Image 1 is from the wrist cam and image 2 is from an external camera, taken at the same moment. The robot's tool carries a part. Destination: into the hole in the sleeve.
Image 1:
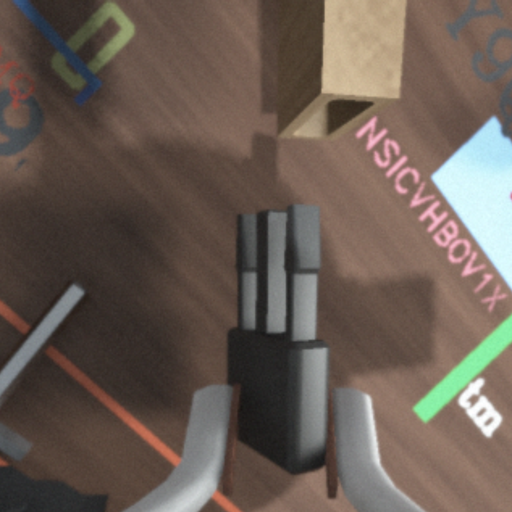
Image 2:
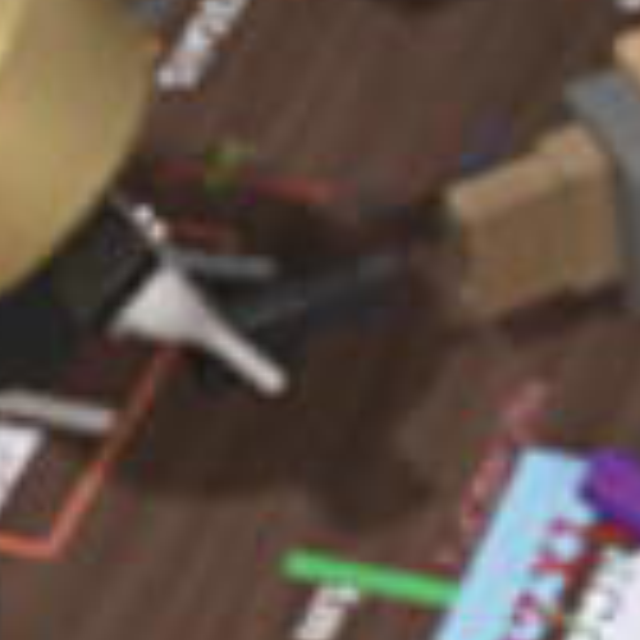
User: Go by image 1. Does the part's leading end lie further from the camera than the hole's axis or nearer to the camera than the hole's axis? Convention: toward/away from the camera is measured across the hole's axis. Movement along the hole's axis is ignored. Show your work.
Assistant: Image 1: leading end at (274, 210), hole at (328, 120)
Image 2: leading end at (393, 283), hole at (461, 257)
Let g be the gap along the axis, d the offset away from image 1's camera, and s the offset to the right in image 1
s ≈ -8.5 mm
In image 1 it looks 14.0 mm out along the axis: 0.98 g + 0.21 d + 0.01 s = 14.0
In image 2 it looks -0.2 mm across the axis (down is positive): 0.86 d + 0.51 s = -0.2
Solving: g = 13.3 mm, d = 4.8 mm
So: Further
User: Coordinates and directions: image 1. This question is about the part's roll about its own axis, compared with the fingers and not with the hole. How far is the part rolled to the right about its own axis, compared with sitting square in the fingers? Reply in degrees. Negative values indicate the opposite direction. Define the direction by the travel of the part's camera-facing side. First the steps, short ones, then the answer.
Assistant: Across its leading end, its midline runs from (262, 209) to (287, 211)
Square in the fingers, that would run from (260, 210) to (289, 210)
So it's rolled about 31° to the right
So: 31
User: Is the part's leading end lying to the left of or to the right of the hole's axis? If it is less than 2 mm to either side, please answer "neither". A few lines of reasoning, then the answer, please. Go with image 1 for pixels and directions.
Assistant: Leading end at (274, 210), hole at (328, 120)
Gap along the axis ≈ 13.4 mm
Pushed straight in, it lands at (276, 127)
Its miss has a component of 52.1 px to the left
Scale that way ≈ 6.1 px/mm
Offset = 52.1 / 6.1 = 8.5 mm
So: Left
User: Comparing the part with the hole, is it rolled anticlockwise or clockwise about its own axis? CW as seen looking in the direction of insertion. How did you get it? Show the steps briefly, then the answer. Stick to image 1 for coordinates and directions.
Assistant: Across its leading end, its midline runs from (262, 209) to (287, 211)
Matched to the hole, that would run from (260, 210) to (289, 211)
So it's rolled about 18° clockwise
So: Clockwise
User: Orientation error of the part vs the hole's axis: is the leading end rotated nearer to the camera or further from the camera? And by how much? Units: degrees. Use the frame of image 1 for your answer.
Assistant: Further, 2 degrees
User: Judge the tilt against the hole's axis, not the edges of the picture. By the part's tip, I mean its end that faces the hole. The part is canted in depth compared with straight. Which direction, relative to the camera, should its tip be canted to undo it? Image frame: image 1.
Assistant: Toward the camera
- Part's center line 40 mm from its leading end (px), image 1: (272, 428)
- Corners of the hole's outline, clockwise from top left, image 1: (291, 135), (332, 98), (377, 101), (325, 137)
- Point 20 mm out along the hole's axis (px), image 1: (323, 250)
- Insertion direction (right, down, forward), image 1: [0.01, -0.97, -0.25]
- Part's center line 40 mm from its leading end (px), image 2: (219, 350)
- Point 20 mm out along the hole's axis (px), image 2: (375, 291)
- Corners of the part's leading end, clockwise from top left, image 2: (390, 248), (401, 267), (396, 317), (386, 298)
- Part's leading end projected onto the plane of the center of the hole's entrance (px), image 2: (450, 260)
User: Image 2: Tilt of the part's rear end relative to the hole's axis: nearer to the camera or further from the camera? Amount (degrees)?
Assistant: Nearer, 1 degree
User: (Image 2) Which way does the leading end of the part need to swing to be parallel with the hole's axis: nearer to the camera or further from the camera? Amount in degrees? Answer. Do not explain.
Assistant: Nearer, 1 degree
